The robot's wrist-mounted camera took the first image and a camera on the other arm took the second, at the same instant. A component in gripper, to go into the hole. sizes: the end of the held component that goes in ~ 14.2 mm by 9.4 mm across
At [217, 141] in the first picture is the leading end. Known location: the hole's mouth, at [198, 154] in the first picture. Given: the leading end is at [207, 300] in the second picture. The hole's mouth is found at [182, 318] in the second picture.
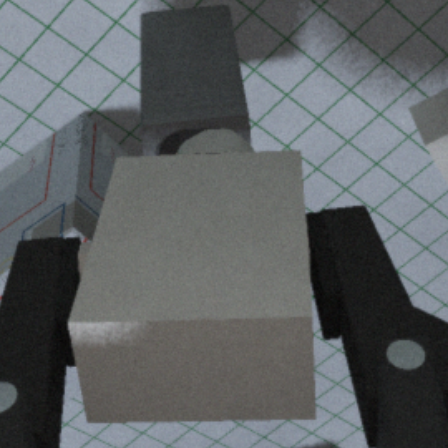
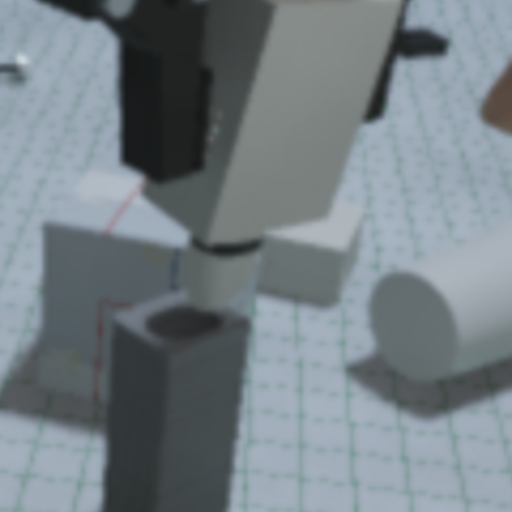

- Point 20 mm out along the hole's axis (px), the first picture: [204, 219]
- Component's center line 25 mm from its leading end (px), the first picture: [210, 217]
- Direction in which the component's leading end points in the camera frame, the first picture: [0.05, -0.46, 0.89]
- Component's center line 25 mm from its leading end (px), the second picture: [244, 177]
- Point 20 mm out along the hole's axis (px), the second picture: [191, 223]
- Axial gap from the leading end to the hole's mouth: 9.7 mm
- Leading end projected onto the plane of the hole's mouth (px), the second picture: [202, 347]
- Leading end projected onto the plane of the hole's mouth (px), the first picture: [214, 112]
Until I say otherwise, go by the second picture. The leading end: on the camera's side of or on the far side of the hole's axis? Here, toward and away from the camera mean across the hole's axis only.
Camera's side
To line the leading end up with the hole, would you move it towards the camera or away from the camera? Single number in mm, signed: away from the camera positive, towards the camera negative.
9.5
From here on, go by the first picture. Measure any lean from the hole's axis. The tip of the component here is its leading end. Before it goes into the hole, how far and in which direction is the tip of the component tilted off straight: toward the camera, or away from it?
7° away from the camera
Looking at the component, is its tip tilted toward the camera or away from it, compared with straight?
away
